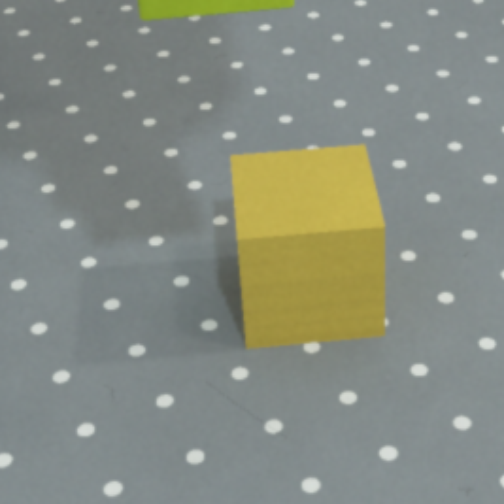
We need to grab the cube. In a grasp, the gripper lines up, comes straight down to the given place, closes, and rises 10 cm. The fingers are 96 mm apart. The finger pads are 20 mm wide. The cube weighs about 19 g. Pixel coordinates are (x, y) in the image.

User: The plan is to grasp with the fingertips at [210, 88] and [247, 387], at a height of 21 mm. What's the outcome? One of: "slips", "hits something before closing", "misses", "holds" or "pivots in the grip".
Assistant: holds
